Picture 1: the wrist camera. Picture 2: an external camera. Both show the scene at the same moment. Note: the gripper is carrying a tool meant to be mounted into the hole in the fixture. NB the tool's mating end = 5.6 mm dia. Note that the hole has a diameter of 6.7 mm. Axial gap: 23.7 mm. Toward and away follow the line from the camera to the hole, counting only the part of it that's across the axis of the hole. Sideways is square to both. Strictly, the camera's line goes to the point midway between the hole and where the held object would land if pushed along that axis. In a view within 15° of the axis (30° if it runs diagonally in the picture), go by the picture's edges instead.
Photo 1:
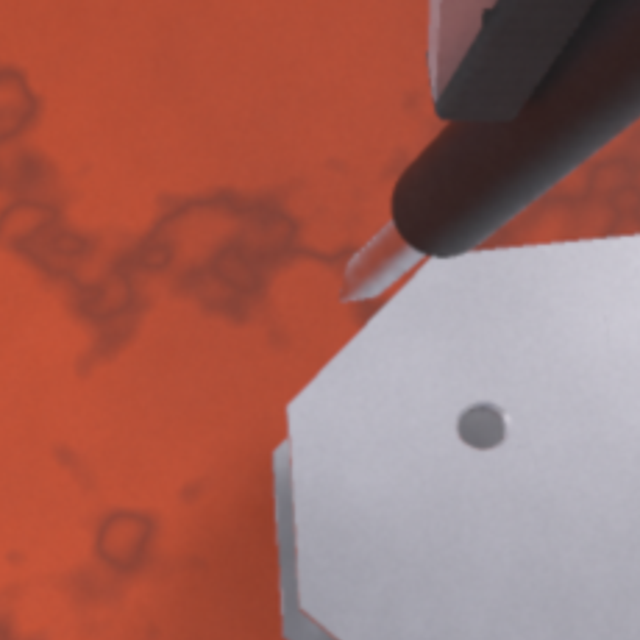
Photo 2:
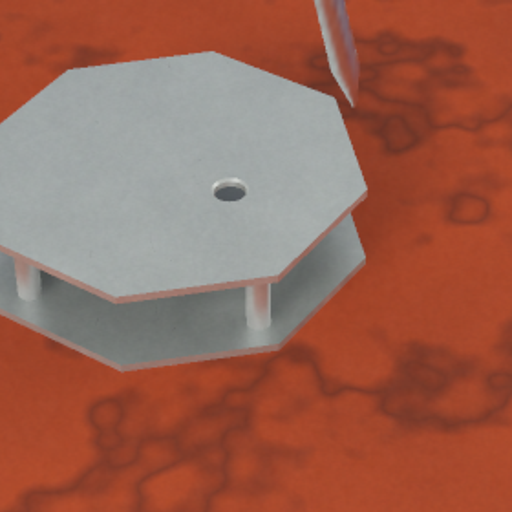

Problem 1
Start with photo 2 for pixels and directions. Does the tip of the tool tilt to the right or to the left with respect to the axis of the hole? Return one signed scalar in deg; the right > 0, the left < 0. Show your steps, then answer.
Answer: Tip at [354, 106]
20 mm back along its center line: [332, 13]
If it were straight, that would be at [356, 18]
The difference has a component of 23.4 px to the left
At about 5.33 px/mm, that's 23.4 / 5.33 = 4.4 mm
Its tail end leans asin(4.4 / 20) = 13° that way, so its tip points to the right
=> 13

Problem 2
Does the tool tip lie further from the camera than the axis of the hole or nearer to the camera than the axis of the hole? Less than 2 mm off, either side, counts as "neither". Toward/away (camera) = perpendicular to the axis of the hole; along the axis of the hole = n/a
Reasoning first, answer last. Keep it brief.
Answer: Photo 2: tip at [354, 106], hole at [229, 189]
Photo 1: tip at [341, 299], hole at [483, 426]
Let g be the gap along the axis, d the offset away from photo 2's camera, and s the offset to the right in photo 2
s ≈ 24.9 mm
In photo 2 it looks 15.2 mm out along the axis: 0.79 g + 0.62 d - 0.02 s = 15.2
In photo 1 it looks 4.8 mm out along the axis: 0.47 g - 0.78 d - 0.4 s = 4.8
Solving: g = 23.6 mm, d = -4.7 mm
=> nearer

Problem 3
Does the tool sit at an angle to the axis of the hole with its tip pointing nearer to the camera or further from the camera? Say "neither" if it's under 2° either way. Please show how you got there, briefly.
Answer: If it were straight, the tool would be seen about 54° from end-on
It's seen about 64° from end-on
Its tail end leans 64 - 54 = 10° further from the camera, so its tip points nearer to the camera
=> nearer

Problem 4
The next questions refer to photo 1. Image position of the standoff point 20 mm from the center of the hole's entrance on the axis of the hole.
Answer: [532, 360]

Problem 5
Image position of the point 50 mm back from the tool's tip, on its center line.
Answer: [572, 87]

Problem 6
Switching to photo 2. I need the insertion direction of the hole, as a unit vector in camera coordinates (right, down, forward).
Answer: [0.05, 0.71, 0.70]

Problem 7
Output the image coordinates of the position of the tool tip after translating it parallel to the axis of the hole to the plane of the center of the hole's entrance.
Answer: [352, 202]

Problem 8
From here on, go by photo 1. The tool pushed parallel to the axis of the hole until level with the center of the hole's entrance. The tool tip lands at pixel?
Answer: [312, 382]

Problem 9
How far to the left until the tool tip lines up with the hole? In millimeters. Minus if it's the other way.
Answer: -25.0

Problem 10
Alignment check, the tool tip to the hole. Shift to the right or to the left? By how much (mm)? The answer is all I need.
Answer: right, 25.0 mm
